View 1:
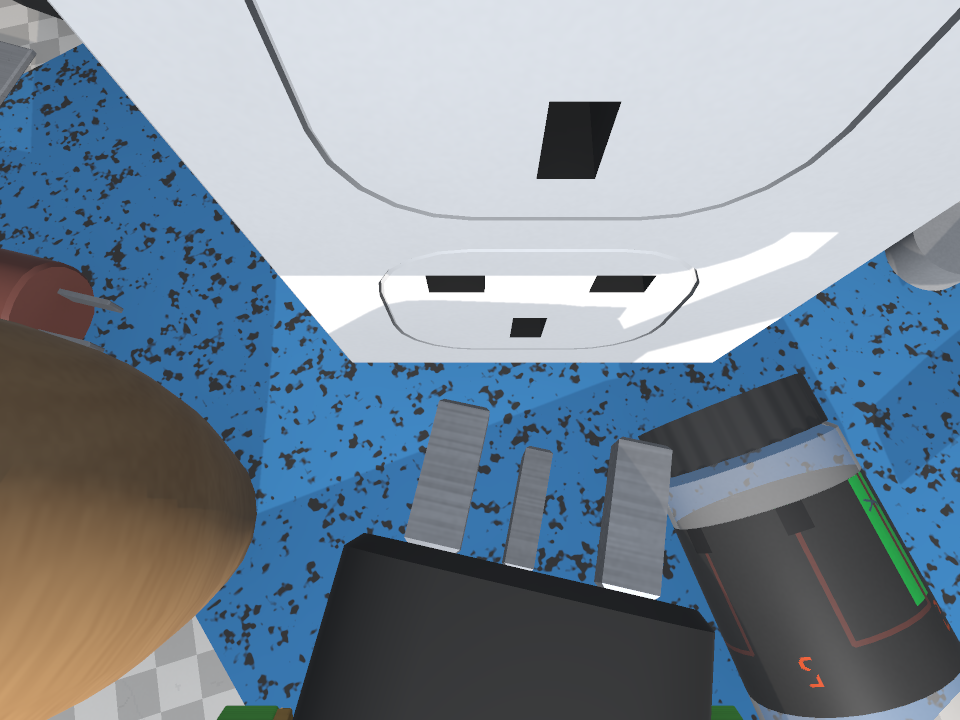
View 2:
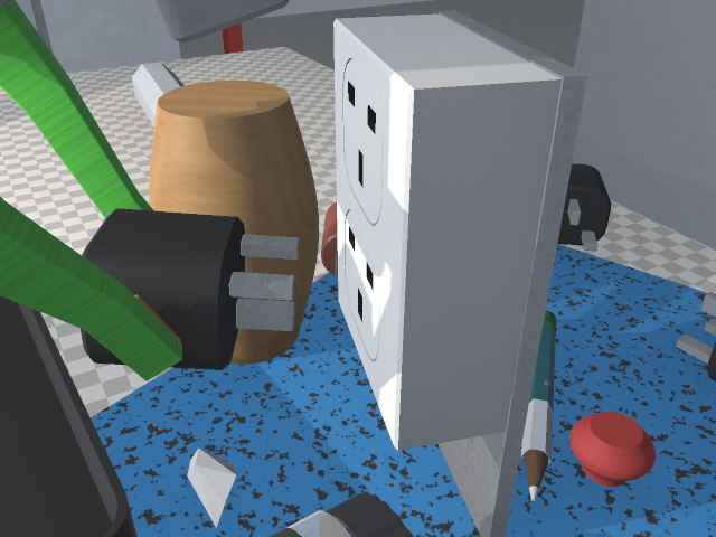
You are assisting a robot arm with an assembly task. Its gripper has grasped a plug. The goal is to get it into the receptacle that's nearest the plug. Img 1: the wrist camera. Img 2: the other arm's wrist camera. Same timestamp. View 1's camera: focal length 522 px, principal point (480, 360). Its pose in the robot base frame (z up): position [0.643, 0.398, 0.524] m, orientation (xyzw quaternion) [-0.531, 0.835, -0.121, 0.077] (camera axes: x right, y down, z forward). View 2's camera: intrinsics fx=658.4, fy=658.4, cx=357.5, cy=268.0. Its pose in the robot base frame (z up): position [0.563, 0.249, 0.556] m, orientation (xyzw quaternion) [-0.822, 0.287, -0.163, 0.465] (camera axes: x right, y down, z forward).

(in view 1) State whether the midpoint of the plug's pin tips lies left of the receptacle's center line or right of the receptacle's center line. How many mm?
right, 1.0 mm

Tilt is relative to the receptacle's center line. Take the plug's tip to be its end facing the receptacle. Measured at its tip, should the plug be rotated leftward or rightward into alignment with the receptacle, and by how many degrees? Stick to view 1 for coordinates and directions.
Leftward, 12°

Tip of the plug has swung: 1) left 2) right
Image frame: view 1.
2

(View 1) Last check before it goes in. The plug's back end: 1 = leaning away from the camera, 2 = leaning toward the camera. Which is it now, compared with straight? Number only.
2

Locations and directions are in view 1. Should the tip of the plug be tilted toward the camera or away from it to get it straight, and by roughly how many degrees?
Toward the camera, 6°
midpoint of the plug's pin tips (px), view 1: (543, 441)
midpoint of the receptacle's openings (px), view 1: (531, 311)
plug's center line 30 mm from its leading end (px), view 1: (500, 683)
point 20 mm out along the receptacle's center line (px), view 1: (535, 444)
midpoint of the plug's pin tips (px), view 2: (295, 295)
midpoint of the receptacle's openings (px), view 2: (360, 284)
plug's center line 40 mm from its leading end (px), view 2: (156, 286)
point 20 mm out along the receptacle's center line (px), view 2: (293, 292)
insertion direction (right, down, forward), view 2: [0.97, -0.12, 0.20]
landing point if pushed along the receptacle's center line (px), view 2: (361, 287)
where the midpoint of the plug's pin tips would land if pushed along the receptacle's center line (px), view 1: (538, 311)
